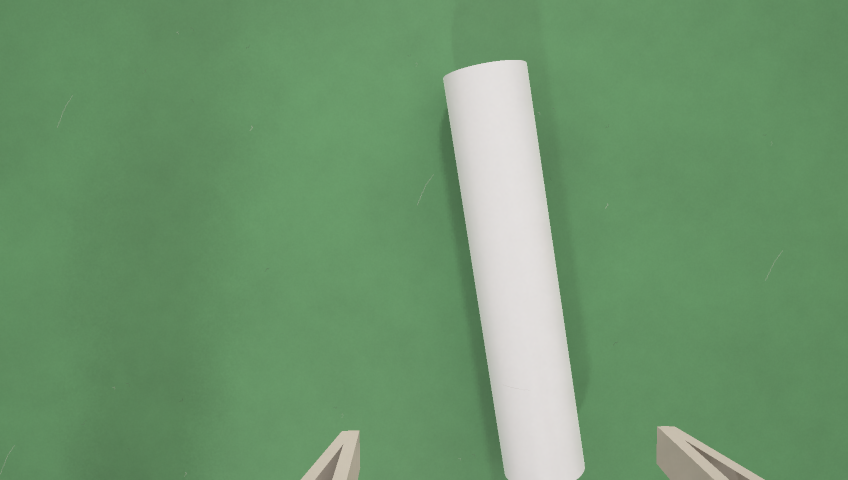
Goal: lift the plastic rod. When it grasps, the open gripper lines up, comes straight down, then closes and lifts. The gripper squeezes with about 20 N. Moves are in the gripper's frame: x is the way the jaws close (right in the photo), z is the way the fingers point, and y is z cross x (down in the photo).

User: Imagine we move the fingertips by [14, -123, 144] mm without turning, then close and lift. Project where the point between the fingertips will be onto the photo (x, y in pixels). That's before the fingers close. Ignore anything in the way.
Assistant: [490, 39]

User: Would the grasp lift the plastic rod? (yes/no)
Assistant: no

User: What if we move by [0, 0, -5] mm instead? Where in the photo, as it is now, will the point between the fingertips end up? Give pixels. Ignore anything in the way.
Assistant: [511, 456]

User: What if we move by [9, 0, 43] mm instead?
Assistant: [516, 383]

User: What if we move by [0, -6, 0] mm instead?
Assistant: [508, 419]

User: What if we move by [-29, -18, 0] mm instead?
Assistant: [375, 366]

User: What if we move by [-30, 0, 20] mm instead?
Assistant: [379, 414]
